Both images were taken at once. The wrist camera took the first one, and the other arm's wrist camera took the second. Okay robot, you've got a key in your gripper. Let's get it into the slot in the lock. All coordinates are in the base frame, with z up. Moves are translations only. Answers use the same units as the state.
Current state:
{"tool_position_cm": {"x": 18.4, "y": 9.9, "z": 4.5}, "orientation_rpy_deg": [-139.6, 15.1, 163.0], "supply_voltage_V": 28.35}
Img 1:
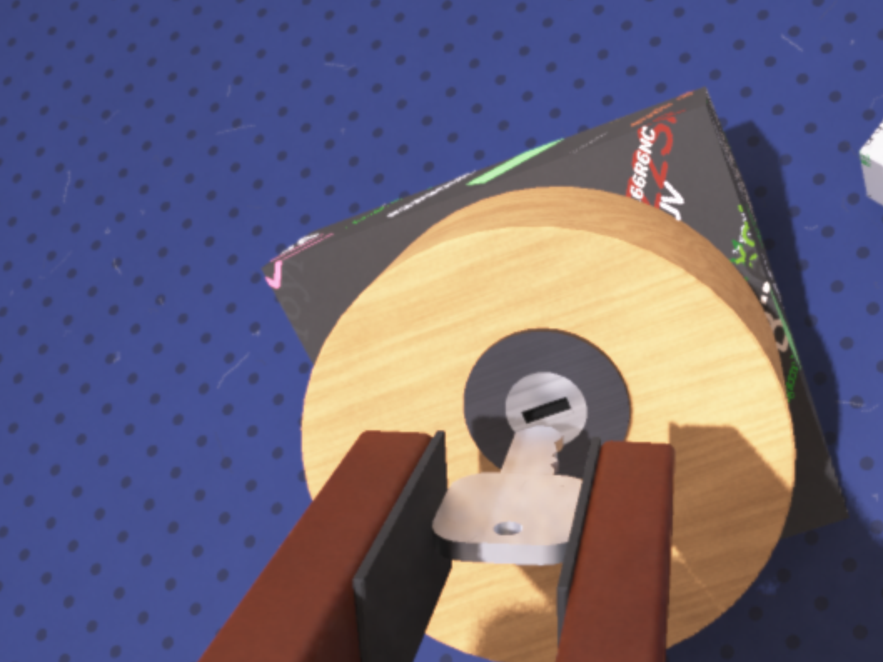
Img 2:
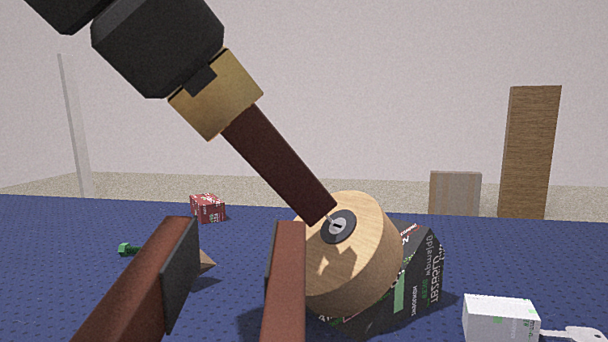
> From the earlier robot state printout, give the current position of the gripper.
{"x": 18.4, "y": 9.9, "z": 4.5}
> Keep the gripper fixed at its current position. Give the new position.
{"x": 18.4, "y": 9.9, "z": 4.5}
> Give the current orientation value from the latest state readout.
[-139.6, 15.1, 163.0]
